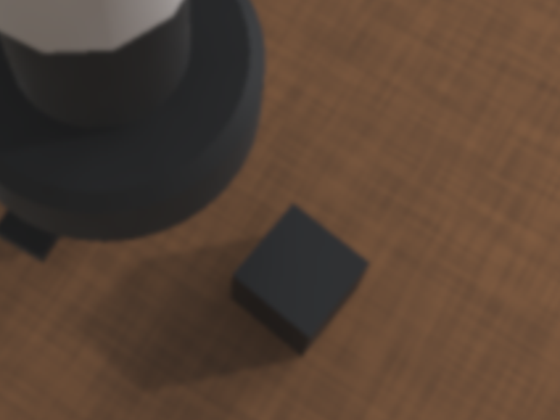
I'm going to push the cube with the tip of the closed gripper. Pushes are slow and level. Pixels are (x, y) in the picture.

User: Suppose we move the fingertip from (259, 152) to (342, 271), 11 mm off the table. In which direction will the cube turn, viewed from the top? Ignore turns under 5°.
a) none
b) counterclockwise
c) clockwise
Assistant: c
